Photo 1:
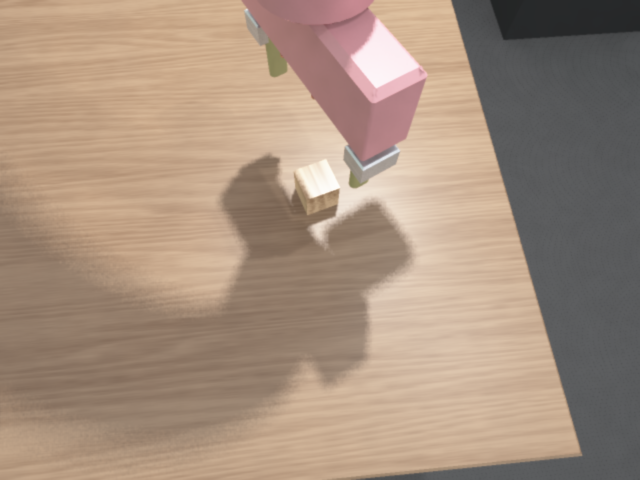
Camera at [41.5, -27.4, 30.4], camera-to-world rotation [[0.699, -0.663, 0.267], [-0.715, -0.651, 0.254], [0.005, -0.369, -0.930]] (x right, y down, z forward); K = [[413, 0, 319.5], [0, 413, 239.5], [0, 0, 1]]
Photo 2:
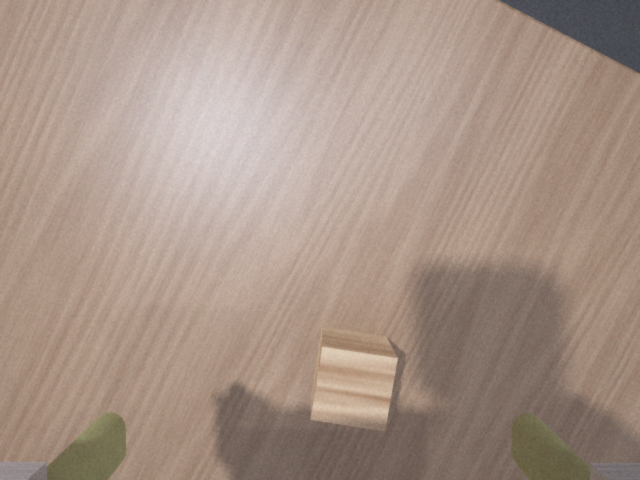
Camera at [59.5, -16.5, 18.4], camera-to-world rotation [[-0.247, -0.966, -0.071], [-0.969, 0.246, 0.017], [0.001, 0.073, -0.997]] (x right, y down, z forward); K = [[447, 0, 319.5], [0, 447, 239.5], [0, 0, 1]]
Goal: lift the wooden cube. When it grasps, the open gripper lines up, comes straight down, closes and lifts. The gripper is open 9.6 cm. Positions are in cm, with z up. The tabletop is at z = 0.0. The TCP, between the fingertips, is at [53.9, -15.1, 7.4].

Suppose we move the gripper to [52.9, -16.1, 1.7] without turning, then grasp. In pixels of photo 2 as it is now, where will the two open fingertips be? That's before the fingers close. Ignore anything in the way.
[225, 377] and [476, 377]

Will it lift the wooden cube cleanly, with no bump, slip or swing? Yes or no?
Yes

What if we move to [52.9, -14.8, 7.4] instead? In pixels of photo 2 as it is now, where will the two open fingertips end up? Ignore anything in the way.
[129, 476] and [506, 476]

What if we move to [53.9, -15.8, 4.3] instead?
[192, 380] and [489, 380]
